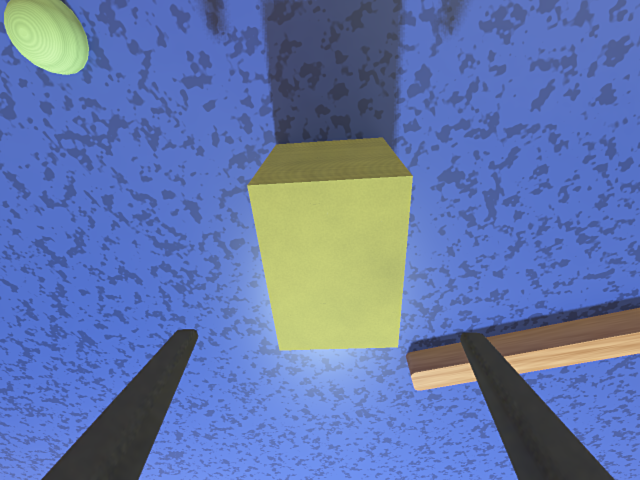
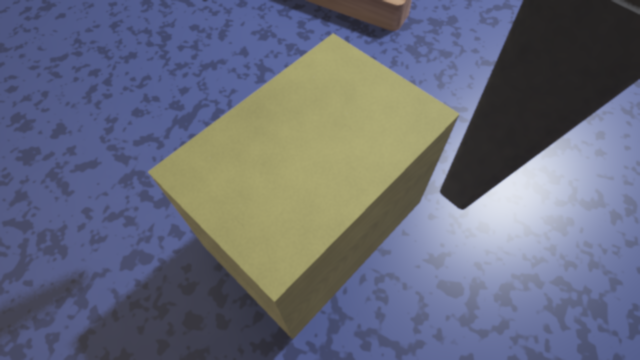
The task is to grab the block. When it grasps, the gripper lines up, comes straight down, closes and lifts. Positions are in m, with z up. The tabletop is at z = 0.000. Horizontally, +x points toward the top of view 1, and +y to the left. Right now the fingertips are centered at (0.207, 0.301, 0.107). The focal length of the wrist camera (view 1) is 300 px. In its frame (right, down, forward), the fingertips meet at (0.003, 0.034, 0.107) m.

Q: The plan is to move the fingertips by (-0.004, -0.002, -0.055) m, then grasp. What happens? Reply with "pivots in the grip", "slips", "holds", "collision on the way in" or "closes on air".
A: holds

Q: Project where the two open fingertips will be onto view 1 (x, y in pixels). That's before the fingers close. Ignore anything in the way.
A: (242, 259) and (421, 260)

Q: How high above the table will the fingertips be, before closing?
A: 0.052 m
